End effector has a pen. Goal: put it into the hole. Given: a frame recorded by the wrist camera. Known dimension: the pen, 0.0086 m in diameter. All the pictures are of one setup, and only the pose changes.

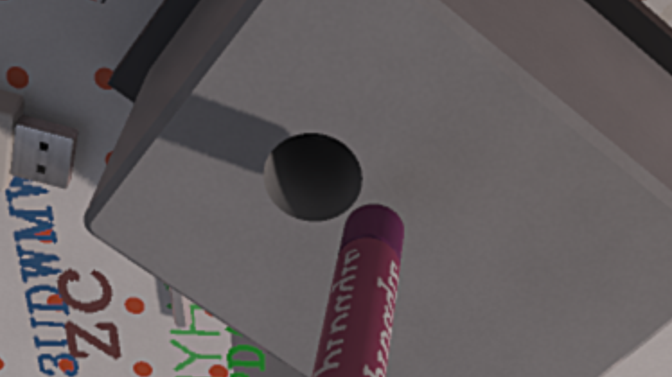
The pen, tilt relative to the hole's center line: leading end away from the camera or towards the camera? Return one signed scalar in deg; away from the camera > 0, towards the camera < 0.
+3

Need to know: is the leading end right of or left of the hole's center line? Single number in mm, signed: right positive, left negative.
+9.9

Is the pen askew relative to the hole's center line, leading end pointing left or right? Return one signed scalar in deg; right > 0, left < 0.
+2

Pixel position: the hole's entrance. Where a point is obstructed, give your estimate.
[312, 178]

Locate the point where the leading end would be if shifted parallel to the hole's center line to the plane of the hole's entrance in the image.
[378, 186]

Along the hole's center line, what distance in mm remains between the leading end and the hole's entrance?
11.8 mm

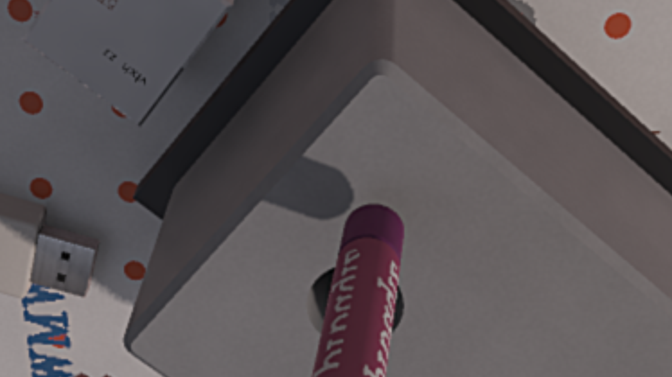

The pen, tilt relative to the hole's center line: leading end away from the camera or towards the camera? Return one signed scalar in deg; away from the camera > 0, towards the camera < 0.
-1

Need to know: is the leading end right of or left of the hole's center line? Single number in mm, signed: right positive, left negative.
+2.2

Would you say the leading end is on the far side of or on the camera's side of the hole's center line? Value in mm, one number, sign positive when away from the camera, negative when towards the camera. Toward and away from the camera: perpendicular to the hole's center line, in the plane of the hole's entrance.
-16.0

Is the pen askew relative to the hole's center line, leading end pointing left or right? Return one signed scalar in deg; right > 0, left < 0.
+4

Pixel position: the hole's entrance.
[355, 306]

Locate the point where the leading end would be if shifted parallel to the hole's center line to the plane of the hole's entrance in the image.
[375, 212]

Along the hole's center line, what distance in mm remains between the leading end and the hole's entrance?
4.8 mm

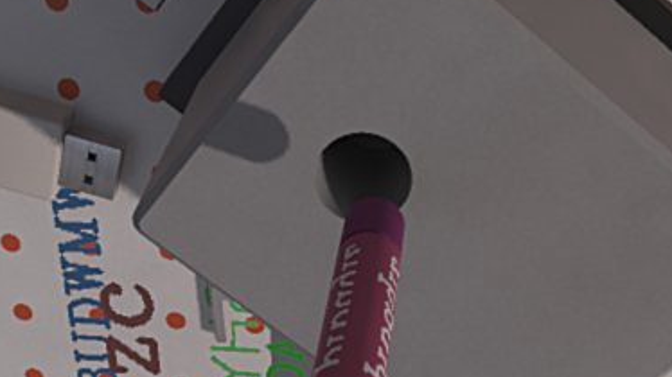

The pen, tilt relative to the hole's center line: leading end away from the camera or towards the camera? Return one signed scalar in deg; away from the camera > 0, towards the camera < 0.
0

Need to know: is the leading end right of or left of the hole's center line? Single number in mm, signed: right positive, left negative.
+3.0

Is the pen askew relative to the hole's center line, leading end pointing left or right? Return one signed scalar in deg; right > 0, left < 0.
0

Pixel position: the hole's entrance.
[362, 178]

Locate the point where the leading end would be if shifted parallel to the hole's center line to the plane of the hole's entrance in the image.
[382, 180]

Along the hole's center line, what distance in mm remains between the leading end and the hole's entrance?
13.1 mm

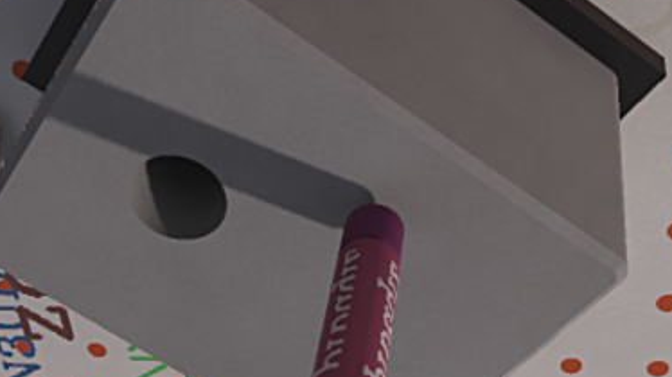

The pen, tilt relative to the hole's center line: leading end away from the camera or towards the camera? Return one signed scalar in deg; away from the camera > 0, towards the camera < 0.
+8

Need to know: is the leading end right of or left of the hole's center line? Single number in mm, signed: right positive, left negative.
+28.5

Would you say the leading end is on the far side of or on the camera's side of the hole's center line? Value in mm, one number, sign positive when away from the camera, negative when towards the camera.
-6.6

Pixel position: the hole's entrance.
[177, 198]

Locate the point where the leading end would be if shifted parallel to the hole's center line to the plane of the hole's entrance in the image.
[376, 216]

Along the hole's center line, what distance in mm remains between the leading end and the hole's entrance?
2.7 mm

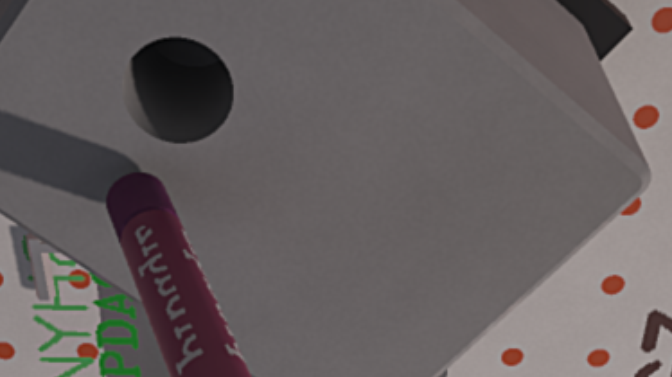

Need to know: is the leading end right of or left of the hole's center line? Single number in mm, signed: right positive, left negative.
-2.5

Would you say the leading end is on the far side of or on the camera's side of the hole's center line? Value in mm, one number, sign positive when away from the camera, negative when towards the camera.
+15.1

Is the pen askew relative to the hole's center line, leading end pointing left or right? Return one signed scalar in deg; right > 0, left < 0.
-19

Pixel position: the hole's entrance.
[177, 91]

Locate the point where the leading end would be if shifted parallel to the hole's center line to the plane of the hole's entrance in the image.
[137, 186]

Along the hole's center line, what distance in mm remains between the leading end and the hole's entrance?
3.0 mm

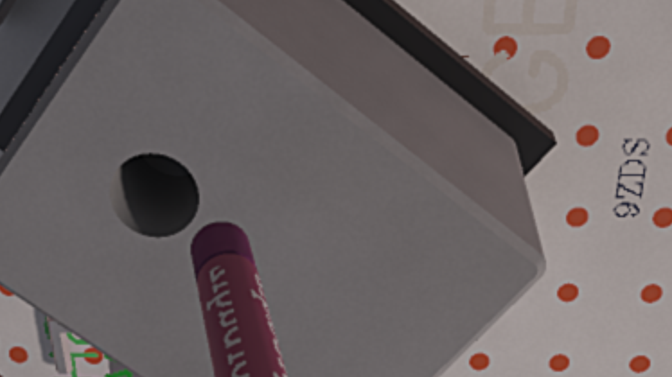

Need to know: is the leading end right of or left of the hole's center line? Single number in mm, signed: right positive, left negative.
+11.7

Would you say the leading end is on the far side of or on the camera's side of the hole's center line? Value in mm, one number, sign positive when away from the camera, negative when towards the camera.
-8.1

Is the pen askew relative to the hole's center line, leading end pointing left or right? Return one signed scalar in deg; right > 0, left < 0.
-12

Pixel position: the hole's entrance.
[154, 196]

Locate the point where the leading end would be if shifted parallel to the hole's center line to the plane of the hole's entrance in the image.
[236, 173]

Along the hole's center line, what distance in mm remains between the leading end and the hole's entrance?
26.7 mm

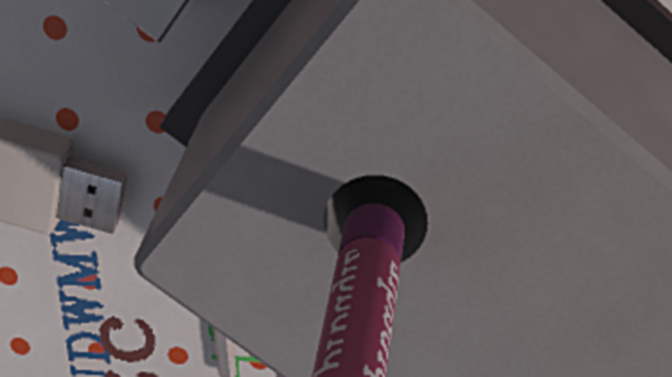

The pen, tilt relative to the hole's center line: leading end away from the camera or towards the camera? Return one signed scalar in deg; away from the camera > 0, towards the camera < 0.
0

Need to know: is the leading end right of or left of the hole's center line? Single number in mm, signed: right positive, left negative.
0.0

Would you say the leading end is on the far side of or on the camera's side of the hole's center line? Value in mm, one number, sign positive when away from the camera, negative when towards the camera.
0.0

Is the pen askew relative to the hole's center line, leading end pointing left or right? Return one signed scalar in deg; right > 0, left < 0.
0

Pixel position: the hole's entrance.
[375, 222]

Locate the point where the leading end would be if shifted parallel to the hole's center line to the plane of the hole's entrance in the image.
[375, 222]

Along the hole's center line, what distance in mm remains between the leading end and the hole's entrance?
1.6 mm

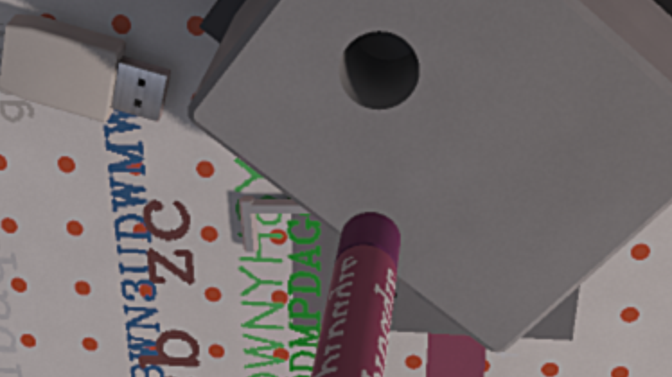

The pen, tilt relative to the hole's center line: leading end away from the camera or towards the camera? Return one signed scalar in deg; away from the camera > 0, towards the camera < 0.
0

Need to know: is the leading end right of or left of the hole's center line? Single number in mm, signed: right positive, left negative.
+3.6

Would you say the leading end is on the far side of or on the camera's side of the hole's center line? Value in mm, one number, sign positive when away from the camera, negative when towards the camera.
+0.1

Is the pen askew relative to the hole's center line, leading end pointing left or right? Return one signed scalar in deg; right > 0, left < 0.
0

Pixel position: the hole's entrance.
[379, 71]

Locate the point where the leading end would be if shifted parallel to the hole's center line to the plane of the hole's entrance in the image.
[398, 74]

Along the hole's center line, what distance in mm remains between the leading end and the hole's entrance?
63.8 mm
